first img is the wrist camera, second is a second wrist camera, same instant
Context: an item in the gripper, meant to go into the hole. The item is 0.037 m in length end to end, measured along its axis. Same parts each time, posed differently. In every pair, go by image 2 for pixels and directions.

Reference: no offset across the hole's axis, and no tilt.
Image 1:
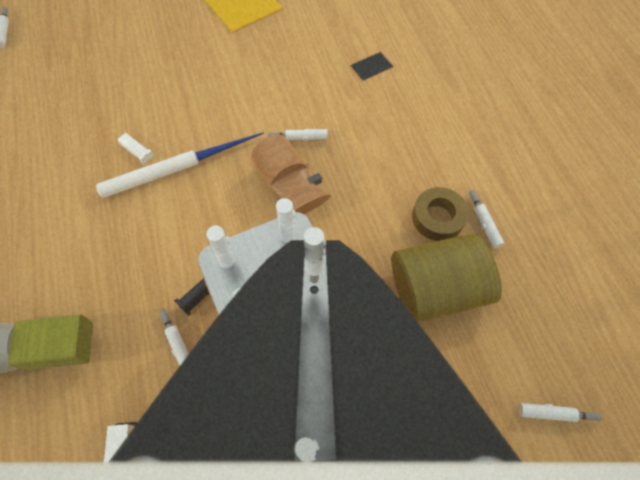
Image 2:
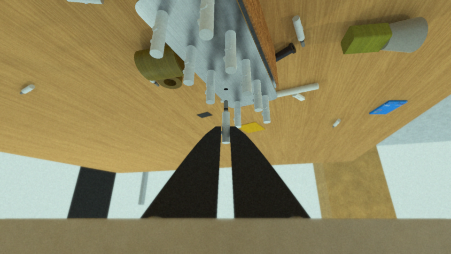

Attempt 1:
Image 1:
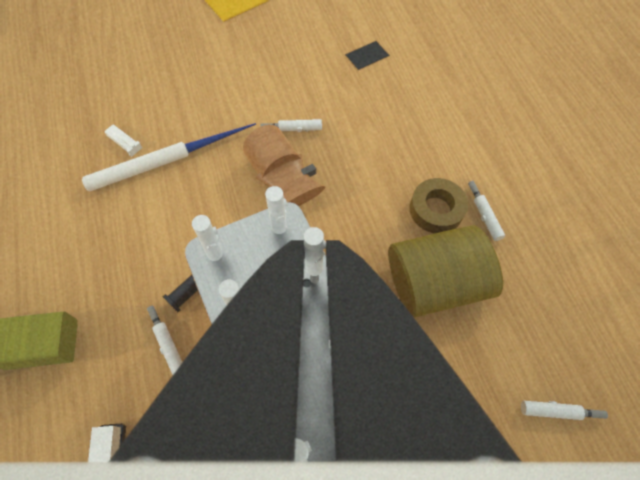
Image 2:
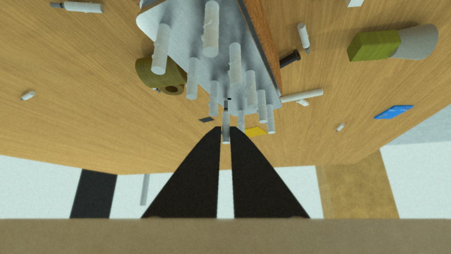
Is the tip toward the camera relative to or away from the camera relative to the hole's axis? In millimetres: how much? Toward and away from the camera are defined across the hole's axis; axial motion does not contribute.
away, 1 mm
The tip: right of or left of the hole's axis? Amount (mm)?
left, 3 mm
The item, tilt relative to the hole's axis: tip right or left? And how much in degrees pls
0°
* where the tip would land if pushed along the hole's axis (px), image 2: x=225, y=99
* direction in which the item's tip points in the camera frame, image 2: [-0.01, -0.93, 0.36]
